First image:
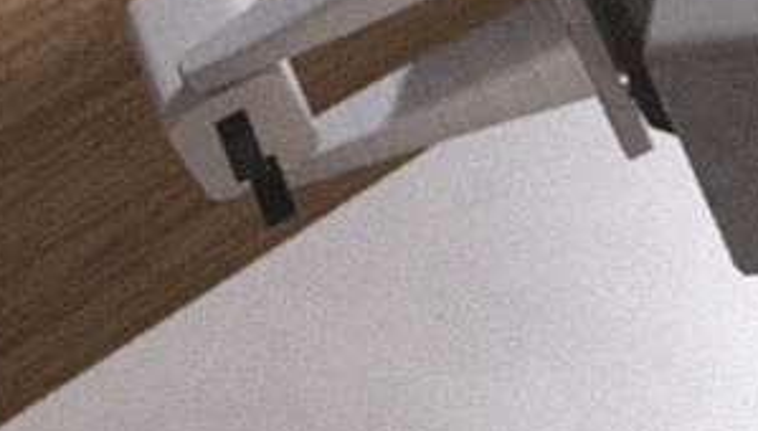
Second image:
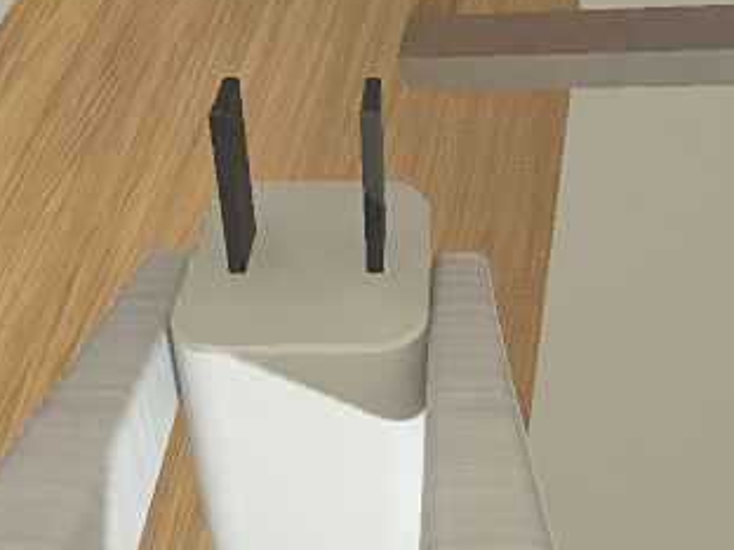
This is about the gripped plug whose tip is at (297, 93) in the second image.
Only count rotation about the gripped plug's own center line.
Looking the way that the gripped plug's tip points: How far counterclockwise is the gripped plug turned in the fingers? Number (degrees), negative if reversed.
-1.2
